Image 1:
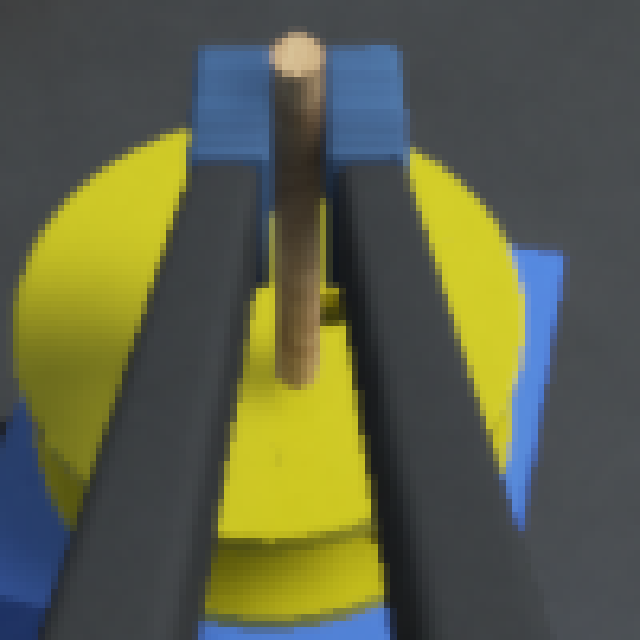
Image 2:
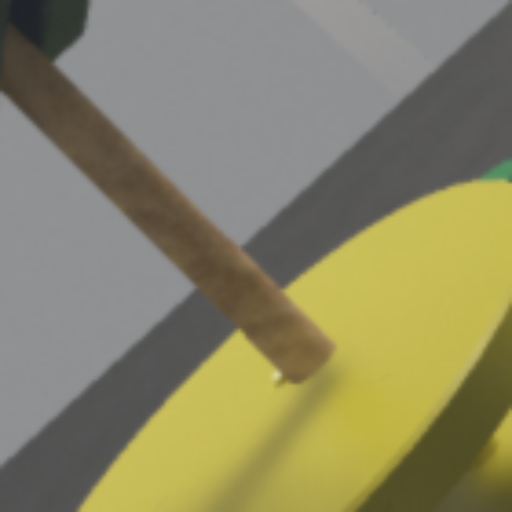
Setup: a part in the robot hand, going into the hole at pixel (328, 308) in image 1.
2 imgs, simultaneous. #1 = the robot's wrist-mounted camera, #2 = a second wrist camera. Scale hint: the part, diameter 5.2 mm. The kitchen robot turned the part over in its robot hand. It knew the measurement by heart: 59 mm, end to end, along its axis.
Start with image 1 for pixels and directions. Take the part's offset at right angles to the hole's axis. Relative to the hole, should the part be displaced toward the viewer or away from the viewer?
Away from the viewer
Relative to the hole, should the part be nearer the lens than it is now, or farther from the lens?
Farther
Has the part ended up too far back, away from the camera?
No
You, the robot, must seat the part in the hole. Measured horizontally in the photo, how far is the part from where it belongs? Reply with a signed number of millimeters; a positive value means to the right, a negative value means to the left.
-4.1 mm
